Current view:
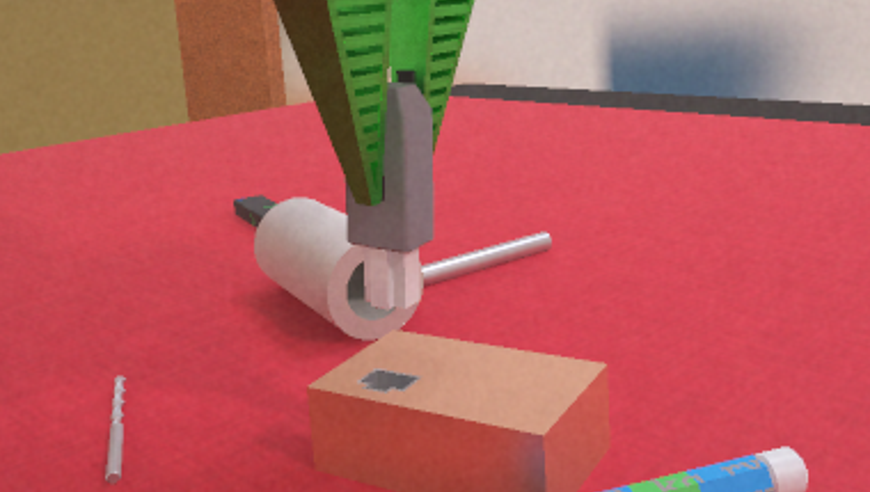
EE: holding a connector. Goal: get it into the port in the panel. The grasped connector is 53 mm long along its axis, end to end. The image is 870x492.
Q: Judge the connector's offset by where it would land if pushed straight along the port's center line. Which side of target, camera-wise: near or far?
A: Far.

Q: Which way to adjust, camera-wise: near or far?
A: Near.

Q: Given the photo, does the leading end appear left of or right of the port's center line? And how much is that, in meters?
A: 0.0024 m right

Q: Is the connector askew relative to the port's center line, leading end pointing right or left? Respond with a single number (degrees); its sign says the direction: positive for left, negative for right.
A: 3

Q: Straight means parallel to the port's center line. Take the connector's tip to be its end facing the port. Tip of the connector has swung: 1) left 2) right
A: 1

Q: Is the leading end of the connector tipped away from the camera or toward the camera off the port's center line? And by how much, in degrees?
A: 1° away

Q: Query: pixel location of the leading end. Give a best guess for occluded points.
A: x=392, y=301

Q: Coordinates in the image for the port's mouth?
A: x=389, y=379

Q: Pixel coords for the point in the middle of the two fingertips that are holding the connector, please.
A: x=392, y=193

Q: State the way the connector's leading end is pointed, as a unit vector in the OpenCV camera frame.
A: [0.01, 0.98, 0.21]

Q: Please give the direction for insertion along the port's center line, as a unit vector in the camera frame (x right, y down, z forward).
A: [0.06, 0.98, 0.19]

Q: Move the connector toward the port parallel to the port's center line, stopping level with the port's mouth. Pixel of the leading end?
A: x=398, y=375
